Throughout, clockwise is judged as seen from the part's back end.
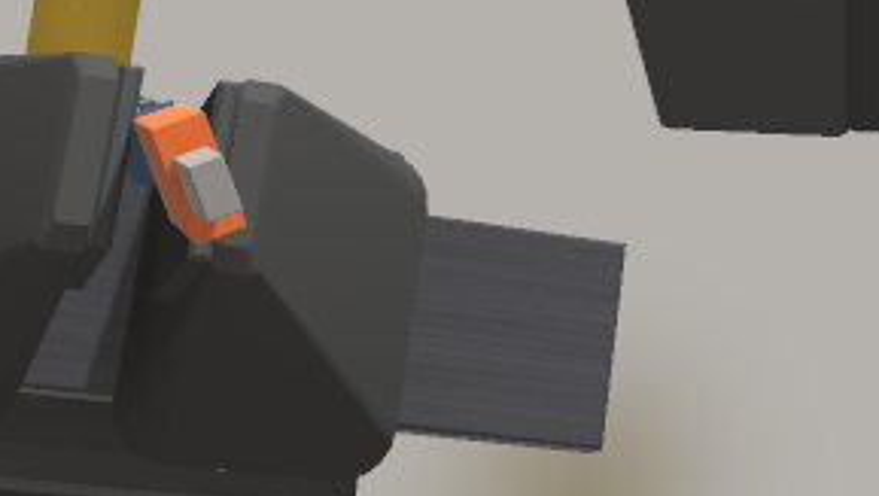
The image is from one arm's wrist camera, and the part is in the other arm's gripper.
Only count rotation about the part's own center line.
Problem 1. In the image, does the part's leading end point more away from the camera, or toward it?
toward

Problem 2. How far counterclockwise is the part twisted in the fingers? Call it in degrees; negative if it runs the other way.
-30
